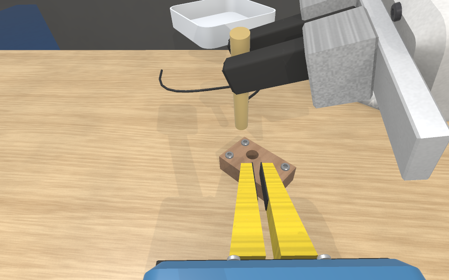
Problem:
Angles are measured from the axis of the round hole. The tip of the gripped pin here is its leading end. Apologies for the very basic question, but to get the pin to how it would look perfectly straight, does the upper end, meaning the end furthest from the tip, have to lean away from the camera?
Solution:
Yes
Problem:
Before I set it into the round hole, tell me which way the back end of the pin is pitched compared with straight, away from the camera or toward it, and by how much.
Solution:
Toward the camera by 16°
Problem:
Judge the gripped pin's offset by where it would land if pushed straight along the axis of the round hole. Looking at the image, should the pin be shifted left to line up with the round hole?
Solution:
No
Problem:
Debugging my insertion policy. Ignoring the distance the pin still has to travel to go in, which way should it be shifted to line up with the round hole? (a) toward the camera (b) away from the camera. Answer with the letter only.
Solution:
b
